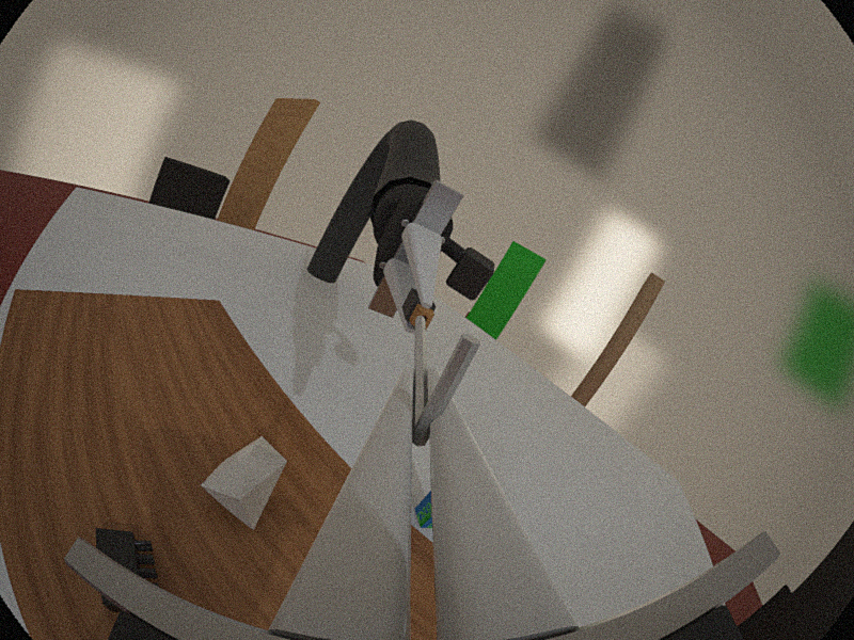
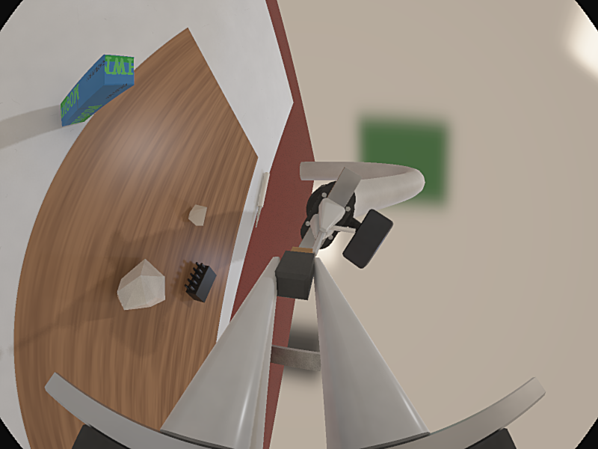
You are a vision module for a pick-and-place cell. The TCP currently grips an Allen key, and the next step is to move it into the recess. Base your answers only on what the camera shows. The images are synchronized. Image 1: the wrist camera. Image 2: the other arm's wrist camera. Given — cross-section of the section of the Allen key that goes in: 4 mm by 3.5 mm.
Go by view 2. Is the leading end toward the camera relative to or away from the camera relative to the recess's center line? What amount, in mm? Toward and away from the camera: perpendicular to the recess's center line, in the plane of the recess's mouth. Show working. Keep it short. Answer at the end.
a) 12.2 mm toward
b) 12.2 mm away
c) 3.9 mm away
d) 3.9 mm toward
View 2: leading end at (312,254), recess at (302,255)
View 1: leading end at (420,319), recess at (422,319)
Let g be the gap along the axis, d the offset away from view 2's camera, and s the offset to the right in view 2
s ≈ 4.3 mm
In view 2 it looks 1.9 mm out along the axis: 0.5 g - 0.86 d + 0.04 s = 1.9
In view 1 it looks -1.0 mm across the axis (right is positive): -0.85 d + 0.53 s = -1.0
Solving: g = 10.1 mm, d = 3.9 mm
Answer: c

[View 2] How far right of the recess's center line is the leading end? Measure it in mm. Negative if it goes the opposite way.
4.3

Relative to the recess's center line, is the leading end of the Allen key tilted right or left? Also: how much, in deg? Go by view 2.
Left, 3 degrees

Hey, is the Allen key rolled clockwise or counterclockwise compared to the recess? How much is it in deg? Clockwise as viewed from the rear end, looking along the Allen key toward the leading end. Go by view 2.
Hard to tell from this view: probably between 14 degrees clockwise and 15 degrees counterclockwise. I'd look again from closer, or from another side.

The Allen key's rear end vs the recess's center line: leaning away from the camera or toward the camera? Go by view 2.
Away
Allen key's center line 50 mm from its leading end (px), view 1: (420,384)
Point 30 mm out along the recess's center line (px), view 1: (435,354)
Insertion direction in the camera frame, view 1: [-0.17, -0.43, 0.89]
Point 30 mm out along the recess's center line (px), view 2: (311,229)
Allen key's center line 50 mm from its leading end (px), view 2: (321,232)
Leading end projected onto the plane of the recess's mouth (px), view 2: (309,265)
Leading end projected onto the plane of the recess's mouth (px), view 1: (416,309)

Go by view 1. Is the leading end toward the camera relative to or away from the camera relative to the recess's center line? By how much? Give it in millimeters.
Toward, 5.7 mm

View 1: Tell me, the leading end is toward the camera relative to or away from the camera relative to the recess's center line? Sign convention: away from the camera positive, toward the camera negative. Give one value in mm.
-5.7
